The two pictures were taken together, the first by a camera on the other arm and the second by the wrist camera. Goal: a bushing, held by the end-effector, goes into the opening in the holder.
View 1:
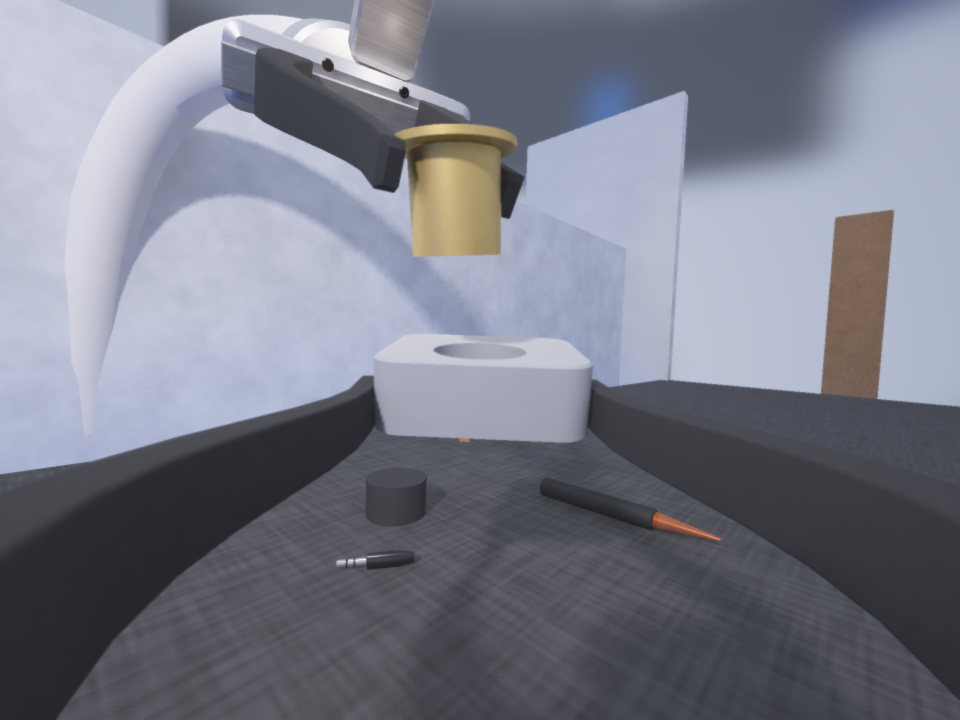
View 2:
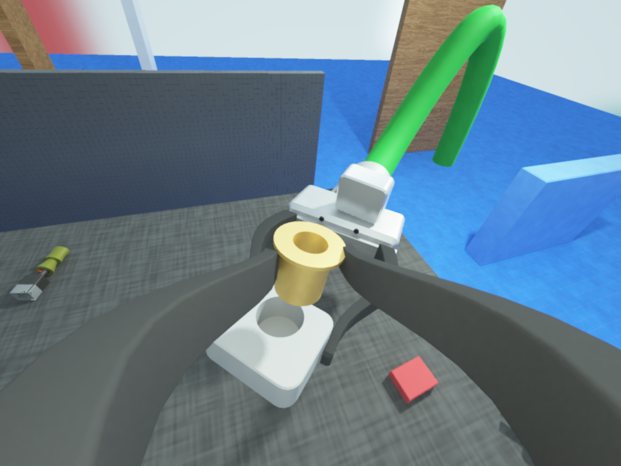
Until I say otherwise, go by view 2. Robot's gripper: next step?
Swing the bushing's back end 4° left and 2° to the near side, pivoting on its leading end. Shift the bushing 7.3 mm left and 1.7 mm to the far side. Then push it straight in.
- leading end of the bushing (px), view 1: (457, 255)
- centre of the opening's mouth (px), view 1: (479, 350)
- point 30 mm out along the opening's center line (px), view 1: (483, 248)
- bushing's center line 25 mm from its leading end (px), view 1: (454, 159)
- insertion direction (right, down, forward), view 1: [-0.03, 0.98, 0.20]
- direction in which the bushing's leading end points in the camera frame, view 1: [0.02, 0.97, 0.26]
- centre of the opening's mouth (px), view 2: (280, 315)
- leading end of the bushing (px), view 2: (298, 286)
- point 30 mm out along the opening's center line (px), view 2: (285, 279)
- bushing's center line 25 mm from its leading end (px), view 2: (308, 249)
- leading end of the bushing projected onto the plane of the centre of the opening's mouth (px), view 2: (292, 319)
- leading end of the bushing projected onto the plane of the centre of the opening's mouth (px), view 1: (455, 350)
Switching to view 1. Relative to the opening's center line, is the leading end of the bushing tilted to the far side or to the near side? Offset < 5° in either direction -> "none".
none
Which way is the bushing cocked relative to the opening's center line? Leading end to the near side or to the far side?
far side
